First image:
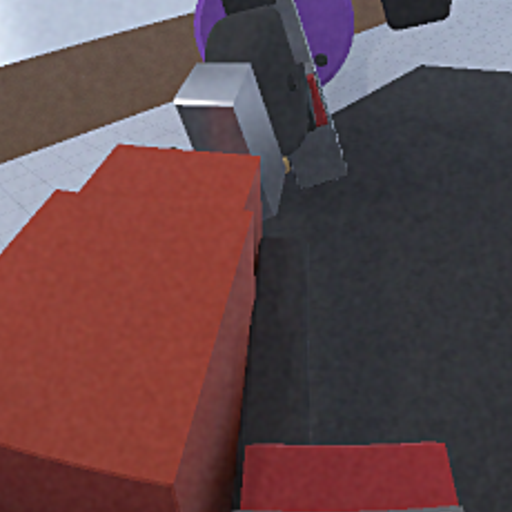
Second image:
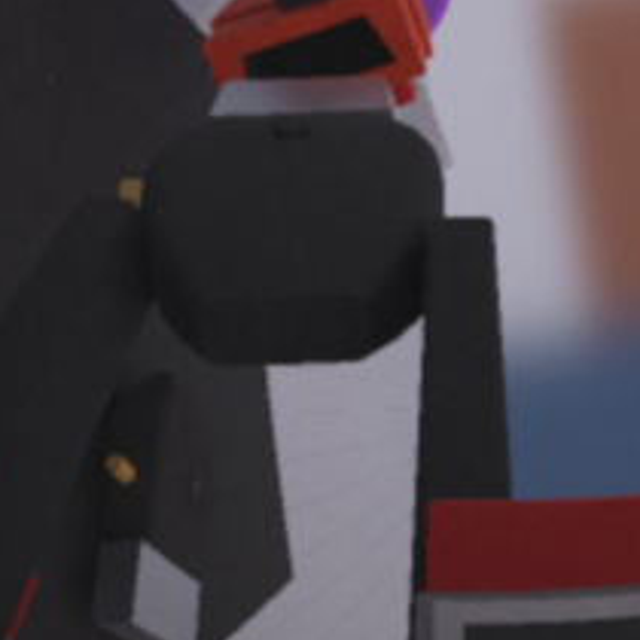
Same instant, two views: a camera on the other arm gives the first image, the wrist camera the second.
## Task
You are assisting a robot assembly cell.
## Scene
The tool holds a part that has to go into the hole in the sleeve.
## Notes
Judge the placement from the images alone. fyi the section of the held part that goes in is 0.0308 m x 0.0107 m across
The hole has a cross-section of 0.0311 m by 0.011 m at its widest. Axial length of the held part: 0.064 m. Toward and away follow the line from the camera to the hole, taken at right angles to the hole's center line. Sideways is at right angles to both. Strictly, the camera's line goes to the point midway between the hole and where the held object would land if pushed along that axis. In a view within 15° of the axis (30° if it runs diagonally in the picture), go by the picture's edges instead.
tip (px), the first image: [228, 169]
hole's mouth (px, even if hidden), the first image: [195, 269]
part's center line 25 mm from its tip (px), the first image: [250, 108]
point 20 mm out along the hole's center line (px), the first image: [222, 201]
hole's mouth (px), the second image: [312, 61]
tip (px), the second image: [307, 109]
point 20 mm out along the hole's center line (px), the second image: [300, 94]
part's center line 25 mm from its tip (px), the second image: [300, 167]
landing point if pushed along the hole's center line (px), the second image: [323, 60]
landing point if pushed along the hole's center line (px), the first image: [191, 258]

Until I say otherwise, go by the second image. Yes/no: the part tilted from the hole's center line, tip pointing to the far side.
yes

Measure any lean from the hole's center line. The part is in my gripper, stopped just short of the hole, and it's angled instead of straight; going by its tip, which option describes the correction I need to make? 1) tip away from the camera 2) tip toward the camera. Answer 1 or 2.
2

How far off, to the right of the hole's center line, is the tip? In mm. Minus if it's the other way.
1.9

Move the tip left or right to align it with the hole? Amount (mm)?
1.9 mm left

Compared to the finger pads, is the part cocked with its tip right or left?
left

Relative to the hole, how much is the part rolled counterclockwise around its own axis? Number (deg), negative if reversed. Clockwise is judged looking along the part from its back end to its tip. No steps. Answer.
-17.4

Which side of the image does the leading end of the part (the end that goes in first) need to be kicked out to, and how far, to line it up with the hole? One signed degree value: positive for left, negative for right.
-3.4°

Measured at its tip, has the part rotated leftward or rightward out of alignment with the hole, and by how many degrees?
Leftward, 3.4°

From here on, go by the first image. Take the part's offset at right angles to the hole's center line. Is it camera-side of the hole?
Yes.

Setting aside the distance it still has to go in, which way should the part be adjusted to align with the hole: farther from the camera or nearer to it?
Farther
